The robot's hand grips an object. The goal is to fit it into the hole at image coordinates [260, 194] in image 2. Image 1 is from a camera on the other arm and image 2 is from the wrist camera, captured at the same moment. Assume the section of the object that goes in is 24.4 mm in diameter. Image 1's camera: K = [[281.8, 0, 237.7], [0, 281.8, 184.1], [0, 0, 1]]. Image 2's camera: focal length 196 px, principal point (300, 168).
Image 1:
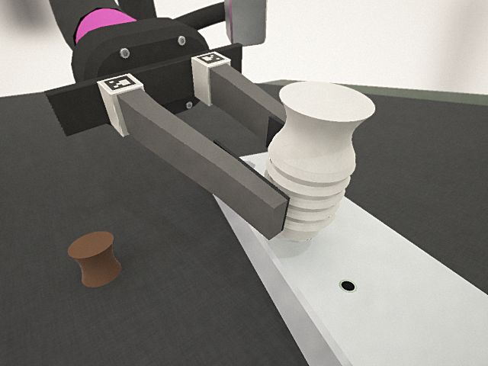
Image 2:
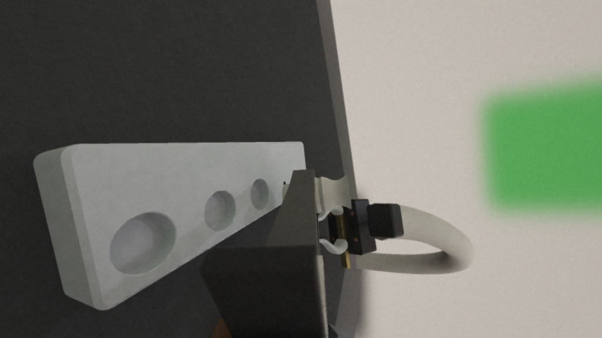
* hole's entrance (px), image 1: (292, 225)
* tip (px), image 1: (293, 218)
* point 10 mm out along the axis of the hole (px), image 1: (293, 208)
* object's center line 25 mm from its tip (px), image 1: (306, 171)
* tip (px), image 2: (285, 198)
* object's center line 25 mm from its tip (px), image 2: (315, 195)
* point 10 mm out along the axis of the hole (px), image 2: (271, 193)
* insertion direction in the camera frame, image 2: [-0.91, 0.06, 0.40]
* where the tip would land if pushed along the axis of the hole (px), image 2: (271, 198)
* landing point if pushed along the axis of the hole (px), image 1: (292, 246)
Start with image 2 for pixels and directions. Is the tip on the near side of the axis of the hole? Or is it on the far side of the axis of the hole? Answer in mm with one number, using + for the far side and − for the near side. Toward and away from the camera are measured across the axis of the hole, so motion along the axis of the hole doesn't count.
16
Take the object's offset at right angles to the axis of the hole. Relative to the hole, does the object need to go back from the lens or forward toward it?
Forward toward the lens, 16 mm.
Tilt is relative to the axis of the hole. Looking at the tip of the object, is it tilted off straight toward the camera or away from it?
Toward
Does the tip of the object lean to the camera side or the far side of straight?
It leans to the camera side, by 14.4°.
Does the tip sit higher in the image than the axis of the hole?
no
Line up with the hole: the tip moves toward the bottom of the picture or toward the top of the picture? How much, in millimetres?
4 mm up
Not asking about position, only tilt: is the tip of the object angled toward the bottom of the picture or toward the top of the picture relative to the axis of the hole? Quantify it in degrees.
5.5° down
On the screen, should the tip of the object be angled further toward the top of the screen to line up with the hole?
Yes
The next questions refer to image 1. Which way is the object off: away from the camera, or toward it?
toward
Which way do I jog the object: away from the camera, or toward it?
away
